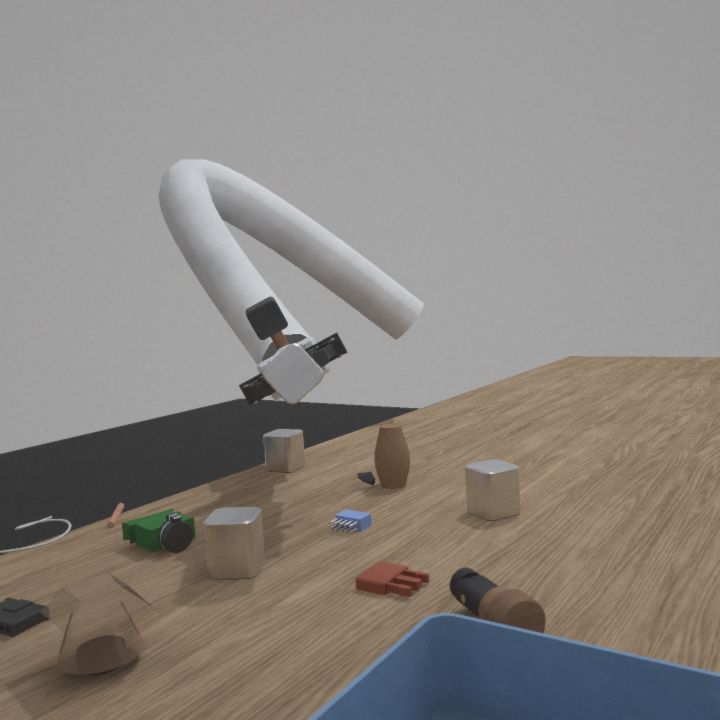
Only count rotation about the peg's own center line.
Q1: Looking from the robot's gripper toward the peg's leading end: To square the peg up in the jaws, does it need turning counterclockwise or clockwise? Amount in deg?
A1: 14 degrees counterclockwise
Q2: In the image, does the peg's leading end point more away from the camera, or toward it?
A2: toward
